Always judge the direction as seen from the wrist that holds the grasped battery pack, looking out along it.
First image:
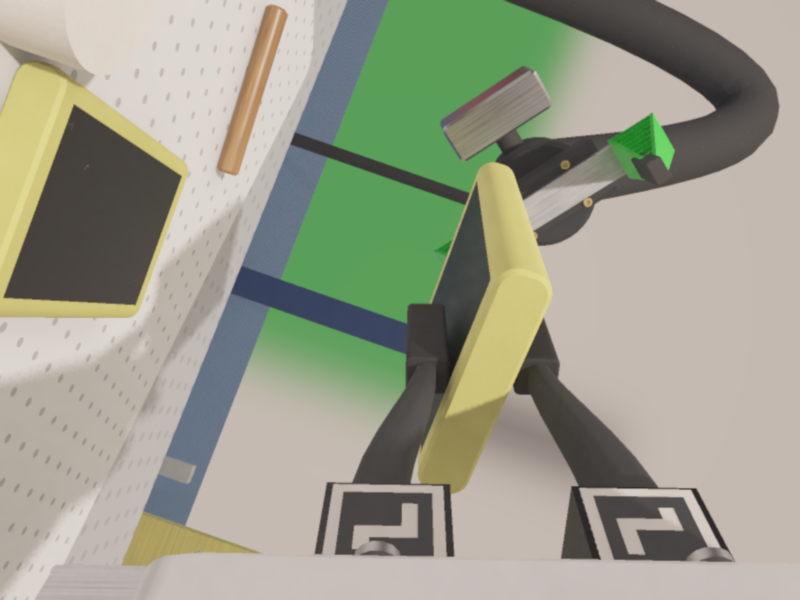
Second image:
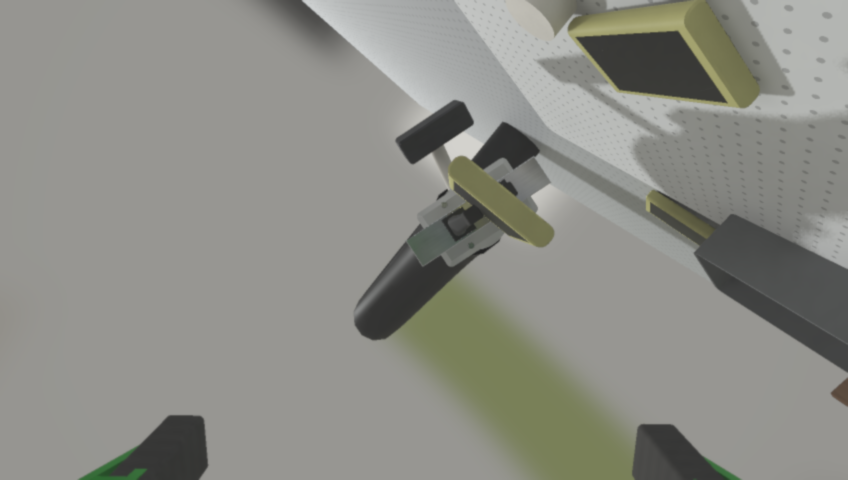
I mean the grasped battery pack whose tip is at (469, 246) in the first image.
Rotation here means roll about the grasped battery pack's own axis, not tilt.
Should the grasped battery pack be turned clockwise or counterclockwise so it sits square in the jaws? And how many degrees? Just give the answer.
17° counterclockwise
